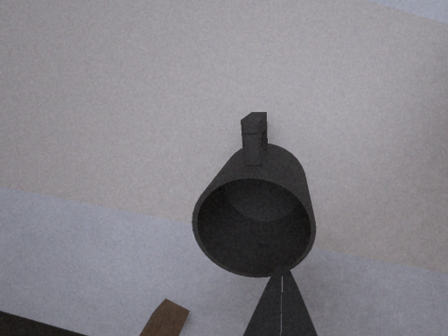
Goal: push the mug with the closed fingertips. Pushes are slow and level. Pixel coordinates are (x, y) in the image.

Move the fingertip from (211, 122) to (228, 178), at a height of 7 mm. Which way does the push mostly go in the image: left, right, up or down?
down

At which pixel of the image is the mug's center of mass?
(260, 194)

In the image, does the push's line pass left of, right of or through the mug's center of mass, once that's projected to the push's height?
Left of it

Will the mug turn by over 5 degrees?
Yes
